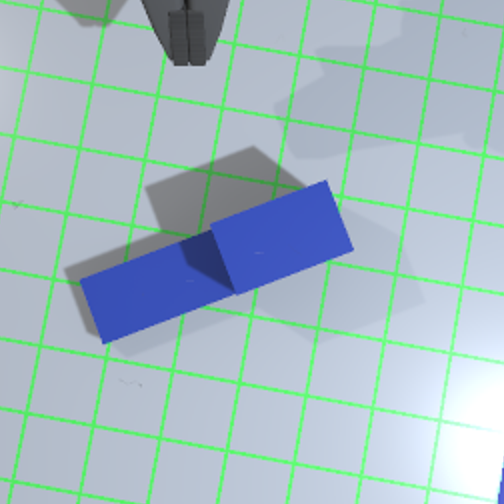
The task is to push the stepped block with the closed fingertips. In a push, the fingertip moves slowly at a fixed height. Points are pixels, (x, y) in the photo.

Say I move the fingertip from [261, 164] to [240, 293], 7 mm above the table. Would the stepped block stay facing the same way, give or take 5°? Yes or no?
No
